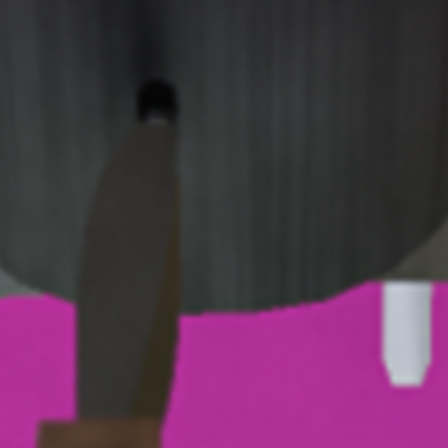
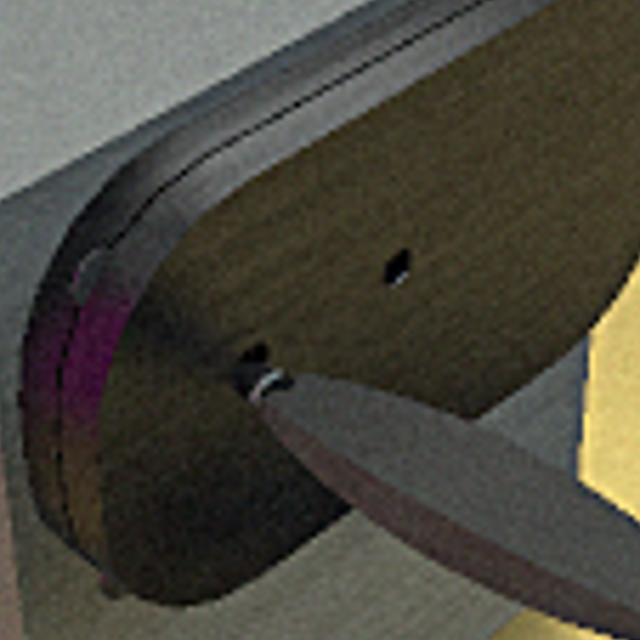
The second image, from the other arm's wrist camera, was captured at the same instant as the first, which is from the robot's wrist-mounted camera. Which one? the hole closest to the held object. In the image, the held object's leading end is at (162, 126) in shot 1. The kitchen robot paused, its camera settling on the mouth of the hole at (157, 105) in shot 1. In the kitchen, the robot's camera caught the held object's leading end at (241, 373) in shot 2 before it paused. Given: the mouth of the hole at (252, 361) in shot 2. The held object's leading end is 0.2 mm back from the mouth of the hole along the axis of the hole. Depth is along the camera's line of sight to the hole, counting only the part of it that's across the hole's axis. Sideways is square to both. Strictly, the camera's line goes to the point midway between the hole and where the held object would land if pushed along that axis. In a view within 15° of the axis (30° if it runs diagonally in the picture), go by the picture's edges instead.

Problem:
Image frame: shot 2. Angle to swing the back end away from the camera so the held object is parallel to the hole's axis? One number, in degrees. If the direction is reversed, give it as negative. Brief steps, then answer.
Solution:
If it were straight, the held object would be seen about 56° from end-on
It's seen about 51° from end-on
Its back end leans 56 - 51 = 5° towards the camera, so its tip points away from the camera
Answer: 5
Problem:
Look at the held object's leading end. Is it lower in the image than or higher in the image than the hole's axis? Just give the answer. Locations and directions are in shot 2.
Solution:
Lower
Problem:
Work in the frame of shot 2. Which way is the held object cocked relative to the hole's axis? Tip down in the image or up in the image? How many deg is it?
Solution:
Down, 2°
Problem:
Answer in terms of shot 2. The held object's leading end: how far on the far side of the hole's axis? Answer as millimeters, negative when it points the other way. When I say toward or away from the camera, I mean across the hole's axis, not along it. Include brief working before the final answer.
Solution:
Shot 2: tip at (241, 373), hole at (252, 361)
Shot 1: tip at (162, 126), hole at (157, 105)
Let g be the gap along the axis, d the offset away from shot 2's camera, and s the offset downward in shot 2
s ≈ 1.4 mm
In shot 2 it looks -0.3 mm out along the axis: 0.83 g + 0.56 d = -0.3
In shot 1 it looks 1.5 mm out along the axis: 0.32 g - 0.61 d + 0.72 s = 1.5
Solving: g = 0.1 mm, d = -0.7 mm
Answer: -0.7
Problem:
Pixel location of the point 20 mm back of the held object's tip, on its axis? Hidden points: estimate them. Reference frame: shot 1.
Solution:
(141, 245)
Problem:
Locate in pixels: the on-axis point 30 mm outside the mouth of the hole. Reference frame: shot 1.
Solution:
(167, 275)
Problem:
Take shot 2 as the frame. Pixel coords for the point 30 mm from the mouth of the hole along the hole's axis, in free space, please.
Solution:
(546, 533)
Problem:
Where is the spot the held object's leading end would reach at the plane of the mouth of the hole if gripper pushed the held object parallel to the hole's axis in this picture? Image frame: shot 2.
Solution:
(239, 372)
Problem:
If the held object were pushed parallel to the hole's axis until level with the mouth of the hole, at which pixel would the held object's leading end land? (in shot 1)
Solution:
(162, 125)
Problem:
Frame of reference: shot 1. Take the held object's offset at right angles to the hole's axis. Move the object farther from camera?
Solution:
No
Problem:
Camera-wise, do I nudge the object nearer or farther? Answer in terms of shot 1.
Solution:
nearer
